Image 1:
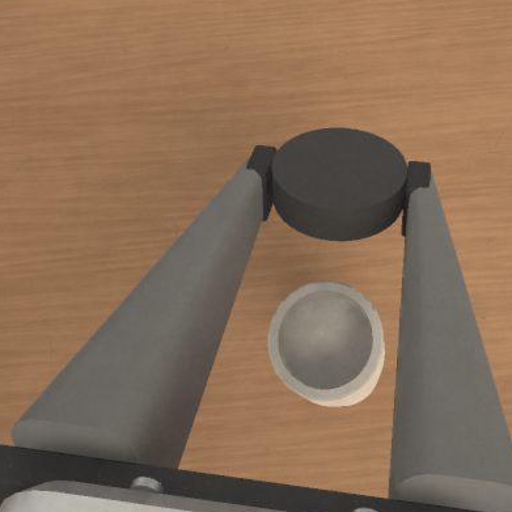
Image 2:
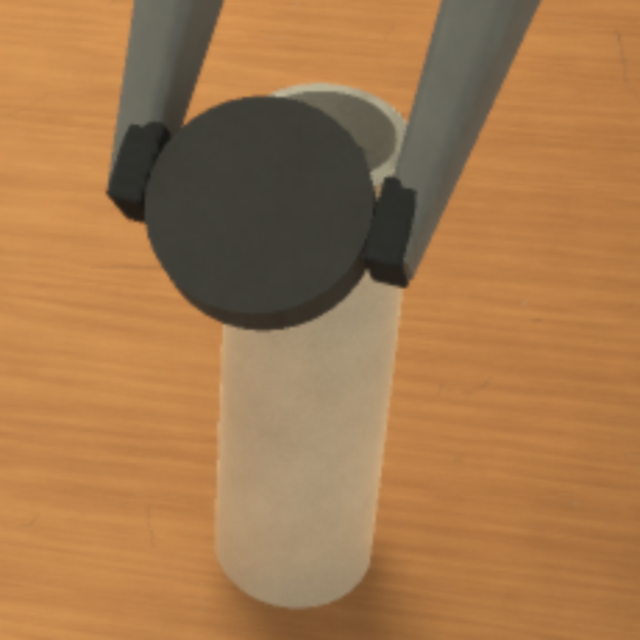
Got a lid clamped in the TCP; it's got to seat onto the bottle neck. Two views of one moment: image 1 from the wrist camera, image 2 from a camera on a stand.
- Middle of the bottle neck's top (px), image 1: (325, 338)
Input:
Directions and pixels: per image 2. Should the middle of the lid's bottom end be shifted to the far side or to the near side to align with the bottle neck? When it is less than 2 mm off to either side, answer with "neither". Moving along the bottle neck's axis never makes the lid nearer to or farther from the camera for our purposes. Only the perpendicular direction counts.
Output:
Far side
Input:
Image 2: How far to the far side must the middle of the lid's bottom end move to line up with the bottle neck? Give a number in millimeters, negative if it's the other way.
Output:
40
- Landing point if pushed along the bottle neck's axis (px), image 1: (340, 206)
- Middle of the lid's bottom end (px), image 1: (338, 196)
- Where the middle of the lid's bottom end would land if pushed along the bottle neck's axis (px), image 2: (264, 266)
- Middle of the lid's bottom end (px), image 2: (266, 223)
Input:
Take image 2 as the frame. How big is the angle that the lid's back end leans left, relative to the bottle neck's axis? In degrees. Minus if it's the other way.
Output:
8
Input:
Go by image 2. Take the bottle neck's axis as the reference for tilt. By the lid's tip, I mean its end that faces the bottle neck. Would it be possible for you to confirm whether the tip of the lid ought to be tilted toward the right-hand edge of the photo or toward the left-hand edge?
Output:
It ought to be tilted toward the left-hand edge.
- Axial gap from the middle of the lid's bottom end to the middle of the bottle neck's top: 11 mm
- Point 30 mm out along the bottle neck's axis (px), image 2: (334, 10)
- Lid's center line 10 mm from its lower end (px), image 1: (339, 170)
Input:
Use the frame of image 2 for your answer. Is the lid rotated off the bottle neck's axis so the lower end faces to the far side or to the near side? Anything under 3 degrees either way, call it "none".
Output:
Far side
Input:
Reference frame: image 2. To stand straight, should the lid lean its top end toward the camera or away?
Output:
away
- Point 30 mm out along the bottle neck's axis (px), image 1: (317, 326)
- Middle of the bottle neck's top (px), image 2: (324, 134)
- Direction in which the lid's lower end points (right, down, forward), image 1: [-0.04, 0.81, 0.58]
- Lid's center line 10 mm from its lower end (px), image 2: (259, 206)
